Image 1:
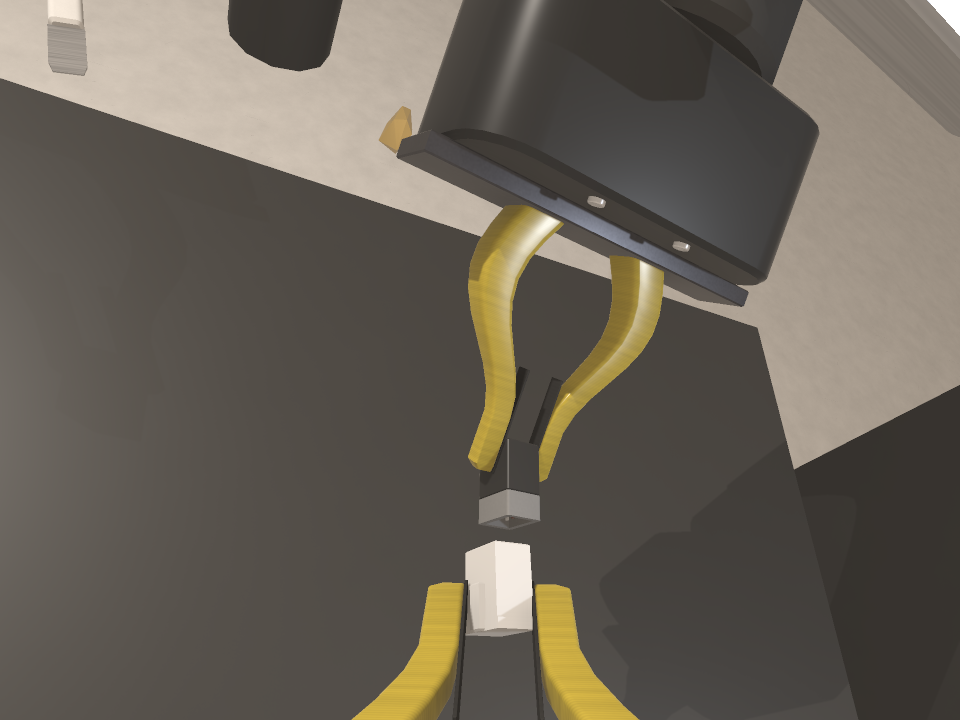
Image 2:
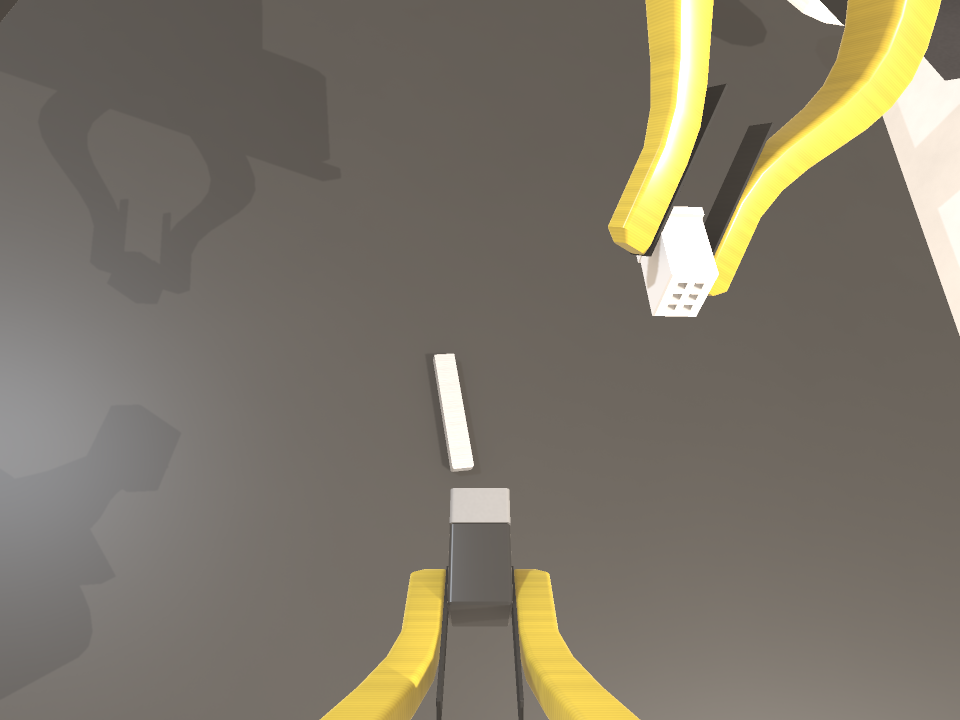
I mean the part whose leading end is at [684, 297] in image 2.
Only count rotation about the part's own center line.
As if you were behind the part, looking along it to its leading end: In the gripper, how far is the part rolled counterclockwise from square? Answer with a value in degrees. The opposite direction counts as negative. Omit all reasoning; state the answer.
-32

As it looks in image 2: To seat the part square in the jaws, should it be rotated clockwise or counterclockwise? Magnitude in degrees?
32° clockwise
